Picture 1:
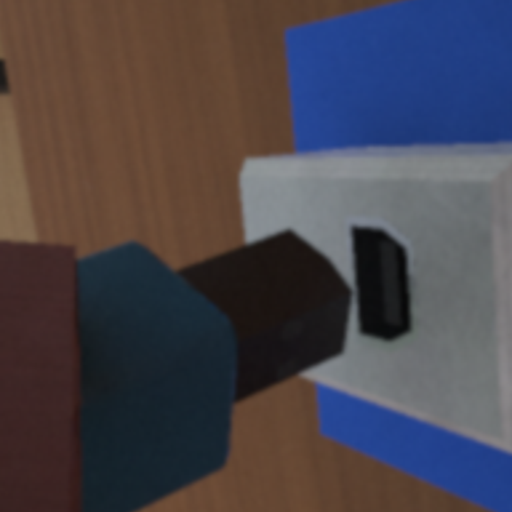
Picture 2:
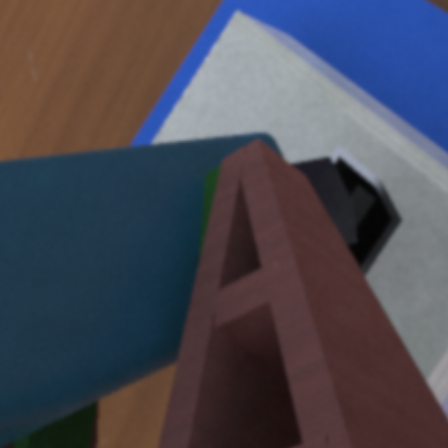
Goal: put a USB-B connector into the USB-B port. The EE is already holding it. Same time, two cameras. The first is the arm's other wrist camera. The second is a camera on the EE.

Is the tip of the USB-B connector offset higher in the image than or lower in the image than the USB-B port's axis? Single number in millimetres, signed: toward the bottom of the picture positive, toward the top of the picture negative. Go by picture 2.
0
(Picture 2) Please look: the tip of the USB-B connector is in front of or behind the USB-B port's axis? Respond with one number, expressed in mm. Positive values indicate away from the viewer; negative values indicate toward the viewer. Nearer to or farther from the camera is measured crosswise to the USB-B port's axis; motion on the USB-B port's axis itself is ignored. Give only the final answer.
0
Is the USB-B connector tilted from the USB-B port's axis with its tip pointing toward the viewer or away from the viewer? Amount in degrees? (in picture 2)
Away, 4.1 deg
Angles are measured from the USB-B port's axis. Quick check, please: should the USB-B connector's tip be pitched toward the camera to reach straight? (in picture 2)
Yes
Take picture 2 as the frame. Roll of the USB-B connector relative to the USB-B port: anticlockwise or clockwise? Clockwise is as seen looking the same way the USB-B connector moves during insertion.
Clockwise
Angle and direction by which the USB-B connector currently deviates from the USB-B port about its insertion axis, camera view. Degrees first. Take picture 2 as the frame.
28.9° clockwise
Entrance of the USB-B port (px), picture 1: (381, 284)
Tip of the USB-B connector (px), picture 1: (318, 296)
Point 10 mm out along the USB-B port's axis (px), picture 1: (263, 305)
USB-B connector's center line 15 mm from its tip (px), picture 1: (146, 368)
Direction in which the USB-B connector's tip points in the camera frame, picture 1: [0.77, -0.35, 0.54]
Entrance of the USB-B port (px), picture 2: (344, 219)
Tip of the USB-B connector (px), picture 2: (314, 213)
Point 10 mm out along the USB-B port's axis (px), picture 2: (288, 208)
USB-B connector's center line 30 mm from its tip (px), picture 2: (78, 284)
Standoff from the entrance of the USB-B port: 5 mm
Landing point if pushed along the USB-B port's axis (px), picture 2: (343, 219)
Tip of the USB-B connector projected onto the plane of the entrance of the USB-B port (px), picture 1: (381, 285)
